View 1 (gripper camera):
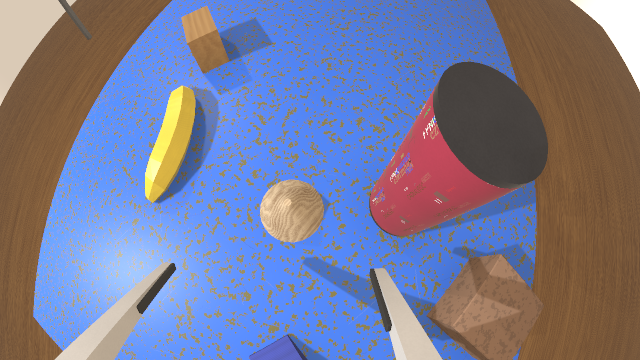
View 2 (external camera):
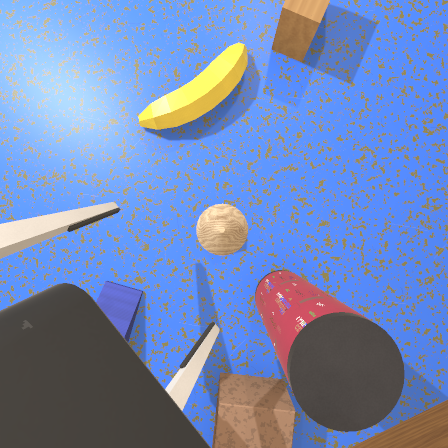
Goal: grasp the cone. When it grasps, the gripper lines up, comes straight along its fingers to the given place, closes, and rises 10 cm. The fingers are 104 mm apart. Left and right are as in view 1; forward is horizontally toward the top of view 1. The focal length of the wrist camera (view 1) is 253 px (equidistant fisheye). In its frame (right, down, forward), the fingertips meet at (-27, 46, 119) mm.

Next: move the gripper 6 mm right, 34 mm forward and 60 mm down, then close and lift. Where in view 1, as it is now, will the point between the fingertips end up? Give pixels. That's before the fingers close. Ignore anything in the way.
(291, 225)

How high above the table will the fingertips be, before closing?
9 mm

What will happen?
It slips out as the fingers close.

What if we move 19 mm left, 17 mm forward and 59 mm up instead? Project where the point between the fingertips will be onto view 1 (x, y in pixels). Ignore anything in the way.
(170, 215)

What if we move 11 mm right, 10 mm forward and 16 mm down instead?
(291, 255)

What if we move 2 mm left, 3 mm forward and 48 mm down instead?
(276, 266)

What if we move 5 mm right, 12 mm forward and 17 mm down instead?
(281, 251)

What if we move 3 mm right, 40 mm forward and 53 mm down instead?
(286, 215)

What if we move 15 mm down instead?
(271, 272)

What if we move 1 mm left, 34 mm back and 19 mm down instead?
(270, 329)

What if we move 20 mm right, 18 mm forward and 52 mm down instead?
(309, 245)
